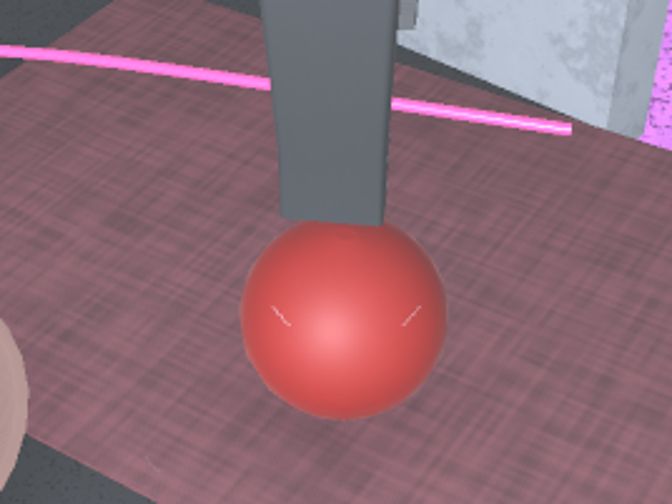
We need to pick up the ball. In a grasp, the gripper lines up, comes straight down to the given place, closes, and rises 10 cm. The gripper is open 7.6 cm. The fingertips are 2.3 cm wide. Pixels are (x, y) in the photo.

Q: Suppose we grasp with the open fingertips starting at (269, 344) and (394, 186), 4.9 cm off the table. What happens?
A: It slips out of the fingers as they lift.
